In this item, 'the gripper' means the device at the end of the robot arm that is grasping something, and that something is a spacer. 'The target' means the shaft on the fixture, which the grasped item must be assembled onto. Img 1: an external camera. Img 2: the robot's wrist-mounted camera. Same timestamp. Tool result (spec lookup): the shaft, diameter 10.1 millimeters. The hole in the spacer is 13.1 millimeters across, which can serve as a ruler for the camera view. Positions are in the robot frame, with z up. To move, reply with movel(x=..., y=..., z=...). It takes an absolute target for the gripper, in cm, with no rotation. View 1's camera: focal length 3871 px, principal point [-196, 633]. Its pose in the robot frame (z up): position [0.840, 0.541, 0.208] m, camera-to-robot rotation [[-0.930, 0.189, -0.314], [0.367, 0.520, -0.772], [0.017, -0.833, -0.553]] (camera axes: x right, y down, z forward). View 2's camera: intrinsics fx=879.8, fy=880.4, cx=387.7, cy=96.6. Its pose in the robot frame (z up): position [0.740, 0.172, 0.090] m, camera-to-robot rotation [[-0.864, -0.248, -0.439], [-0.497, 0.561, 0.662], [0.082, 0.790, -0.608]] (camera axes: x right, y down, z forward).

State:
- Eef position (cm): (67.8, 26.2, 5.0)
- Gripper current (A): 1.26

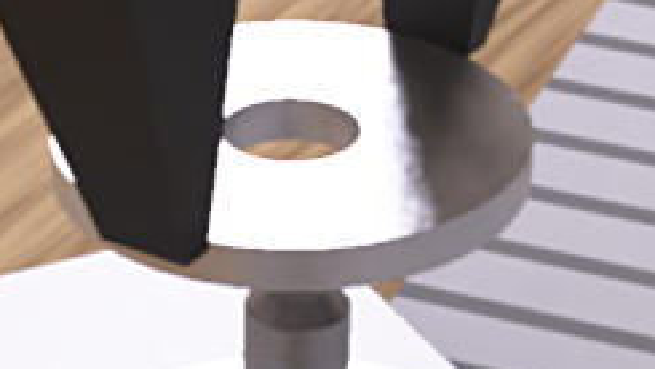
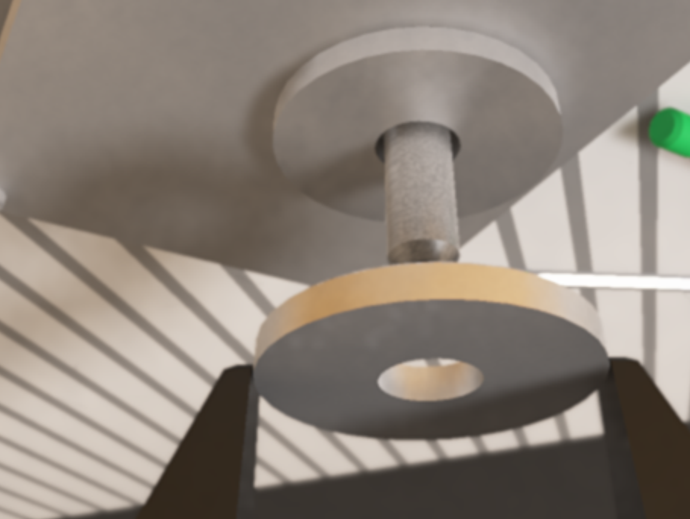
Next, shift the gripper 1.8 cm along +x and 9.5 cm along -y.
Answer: movel(x=69.6, y=16.7, z=5.0)

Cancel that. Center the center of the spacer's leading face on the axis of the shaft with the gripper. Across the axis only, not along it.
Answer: movel(x=67.7, y=26.3, z=5.0)
